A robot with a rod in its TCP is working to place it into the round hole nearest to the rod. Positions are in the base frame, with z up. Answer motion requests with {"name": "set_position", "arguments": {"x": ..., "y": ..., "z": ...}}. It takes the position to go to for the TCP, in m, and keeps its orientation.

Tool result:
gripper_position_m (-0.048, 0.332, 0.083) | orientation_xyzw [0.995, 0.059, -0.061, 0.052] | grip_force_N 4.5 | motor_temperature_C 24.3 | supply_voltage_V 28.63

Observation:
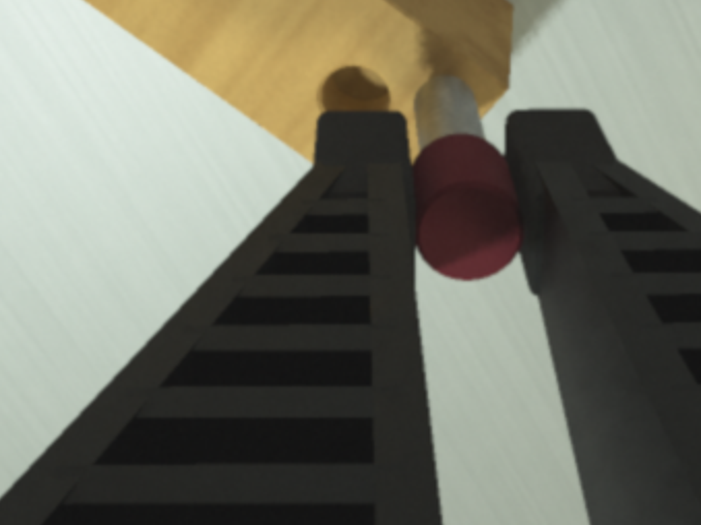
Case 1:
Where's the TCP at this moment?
(-0.048, 0.332, 0.083)
